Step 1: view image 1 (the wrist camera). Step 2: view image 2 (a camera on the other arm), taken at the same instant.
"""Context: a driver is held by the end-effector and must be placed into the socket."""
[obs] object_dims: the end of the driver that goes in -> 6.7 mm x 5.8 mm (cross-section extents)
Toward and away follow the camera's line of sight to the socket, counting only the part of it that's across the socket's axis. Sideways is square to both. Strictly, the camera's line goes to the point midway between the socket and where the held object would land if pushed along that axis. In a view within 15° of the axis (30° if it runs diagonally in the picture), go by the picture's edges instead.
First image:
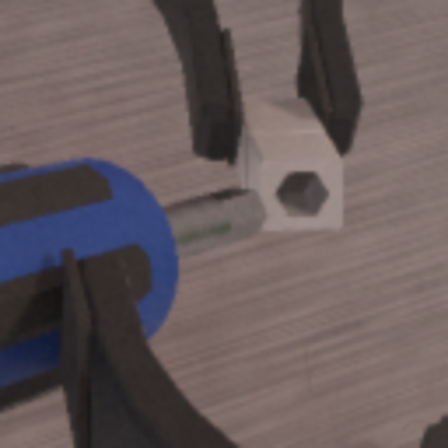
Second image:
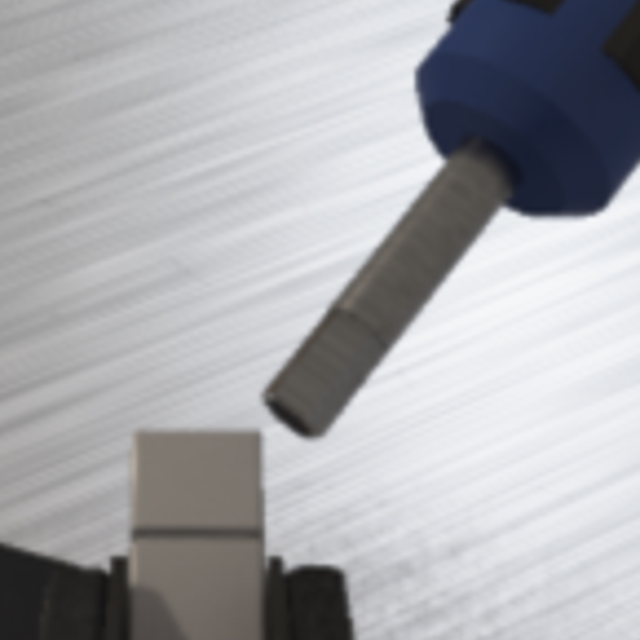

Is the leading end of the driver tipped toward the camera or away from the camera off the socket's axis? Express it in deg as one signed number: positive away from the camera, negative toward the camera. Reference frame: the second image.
14

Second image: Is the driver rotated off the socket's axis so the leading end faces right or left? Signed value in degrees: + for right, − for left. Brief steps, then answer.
Leading end at [288, 419]
30 mm back along its center line: [485, 169]
If it were straight, that would be at [278, 152]
The difference has a component of 199.3 px right
At about 10.66 px/mm, that's 199.3 / 10.66 = 18.7 mm
Its tail end leans asin(18.7 / 30) = 39° that way, so its leading end points left
Answer: -39

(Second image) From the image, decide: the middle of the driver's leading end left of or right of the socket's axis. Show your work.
Leading end at [288, 419], socket at [197, 461]
Gap along the axis ≈ 4.2 mm
Pushed straight in, it lands at [290, 462]
Its miss has a component of 93.3 px right
Scale that way ≈ 11.82 px/mm
Offset = 93.3 / 11.82 = 7.9 mm
Answer: right
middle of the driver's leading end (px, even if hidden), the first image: [246, 210]
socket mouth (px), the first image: [301, 194]
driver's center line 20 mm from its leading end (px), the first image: [163, 235]
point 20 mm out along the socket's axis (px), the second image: [196, 270]
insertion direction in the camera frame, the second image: [0.00, 0.75, -0.66]
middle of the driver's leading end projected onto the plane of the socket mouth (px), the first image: [241, 197]

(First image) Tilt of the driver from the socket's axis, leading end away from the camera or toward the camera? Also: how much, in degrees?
29 degrees away
